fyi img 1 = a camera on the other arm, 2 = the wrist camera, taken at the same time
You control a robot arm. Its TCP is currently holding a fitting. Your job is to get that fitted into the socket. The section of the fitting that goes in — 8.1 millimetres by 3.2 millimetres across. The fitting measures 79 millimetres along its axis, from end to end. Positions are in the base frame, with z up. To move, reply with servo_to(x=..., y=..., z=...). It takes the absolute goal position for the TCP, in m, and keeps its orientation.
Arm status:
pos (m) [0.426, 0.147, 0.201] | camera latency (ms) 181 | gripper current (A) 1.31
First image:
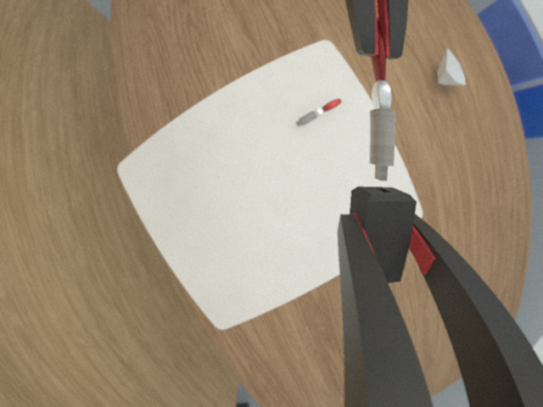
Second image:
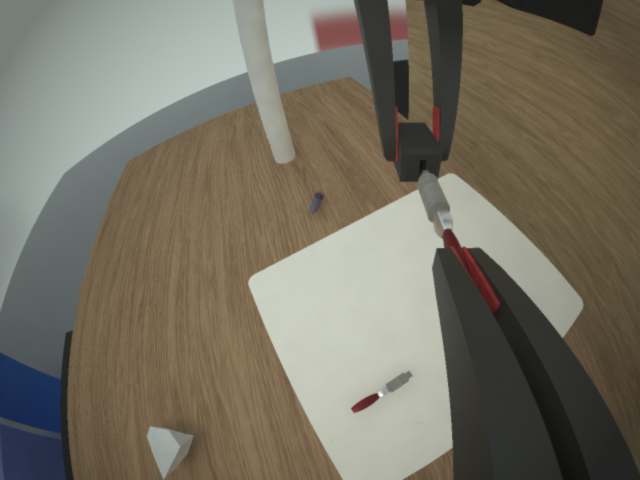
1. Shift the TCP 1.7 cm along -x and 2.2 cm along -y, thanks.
servo_to(x=0.409, y=0.125, z=0.201)
